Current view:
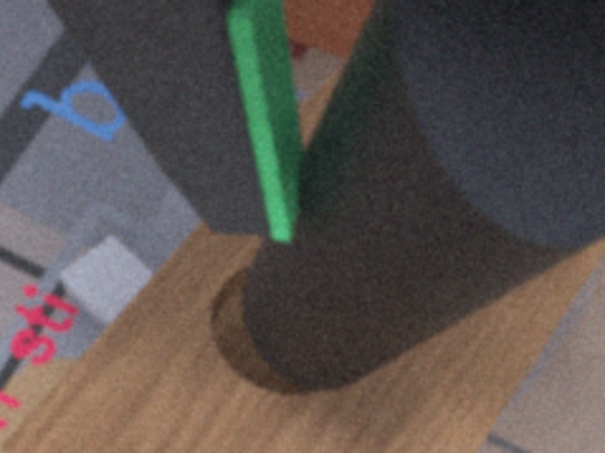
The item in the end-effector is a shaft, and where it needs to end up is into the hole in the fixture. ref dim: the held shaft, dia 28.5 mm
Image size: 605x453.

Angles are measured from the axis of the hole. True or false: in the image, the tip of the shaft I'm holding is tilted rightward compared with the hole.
False
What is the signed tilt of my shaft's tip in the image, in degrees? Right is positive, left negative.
-13°
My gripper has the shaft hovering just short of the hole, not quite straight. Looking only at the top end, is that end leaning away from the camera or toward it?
Toward the camera.
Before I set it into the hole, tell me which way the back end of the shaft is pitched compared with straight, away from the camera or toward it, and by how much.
Toward the camera by 17°
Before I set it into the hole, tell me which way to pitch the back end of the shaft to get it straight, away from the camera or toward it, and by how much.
Away from the camera by 17°
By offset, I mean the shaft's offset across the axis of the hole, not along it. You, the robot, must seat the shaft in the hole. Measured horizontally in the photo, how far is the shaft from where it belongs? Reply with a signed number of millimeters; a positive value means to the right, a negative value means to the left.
+5.6 mm
